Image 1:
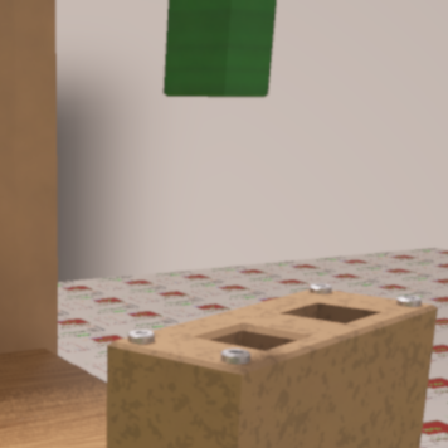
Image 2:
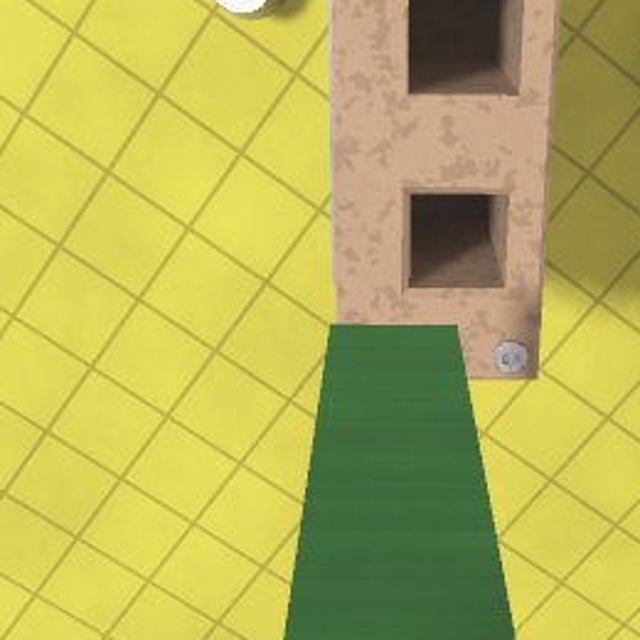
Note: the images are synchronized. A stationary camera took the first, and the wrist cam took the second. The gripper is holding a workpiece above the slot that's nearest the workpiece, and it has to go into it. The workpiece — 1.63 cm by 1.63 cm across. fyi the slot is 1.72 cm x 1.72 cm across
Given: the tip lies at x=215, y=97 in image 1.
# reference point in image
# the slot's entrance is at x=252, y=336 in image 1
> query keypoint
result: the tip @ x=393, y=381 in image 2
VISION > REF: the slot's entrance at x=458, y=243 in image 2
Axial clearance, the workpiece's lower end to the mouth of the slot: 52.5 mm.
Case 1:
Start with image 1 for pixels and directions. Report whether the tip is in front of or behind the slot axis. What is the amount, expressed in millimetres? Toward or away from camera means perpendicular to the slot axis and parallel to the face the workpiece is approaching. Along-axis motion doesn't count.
Behind, 3 mm
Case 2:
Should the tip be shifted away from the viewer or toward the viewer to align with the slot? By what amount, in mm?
Toward, 3 mm
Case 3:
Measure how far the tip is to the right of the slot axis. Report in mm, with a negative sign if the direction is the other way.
-11
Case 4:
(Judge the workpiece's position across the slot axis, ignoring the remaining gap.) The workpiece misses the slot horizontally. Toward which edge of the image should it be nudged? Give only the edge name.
right
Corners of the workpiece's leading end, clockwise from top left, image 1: x=166, y=96, x=208, y=97, x=264, y=97, x=223, y=97
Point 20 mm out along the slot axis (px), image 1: x=257, y=249
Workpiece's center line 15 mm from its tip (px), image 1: x=220, y=22
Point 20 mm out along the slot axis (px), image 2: x=464, y=278
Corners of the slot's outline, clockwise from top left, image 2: x=410, y=194, x=510, y=195, x=505, y=291, x=409, y=289
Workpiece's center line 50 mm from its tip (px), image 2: x=396, y=593
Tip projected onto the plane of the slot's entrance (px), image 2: x=397, y=264
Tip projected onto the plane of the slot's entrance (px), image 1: x=204, y=332
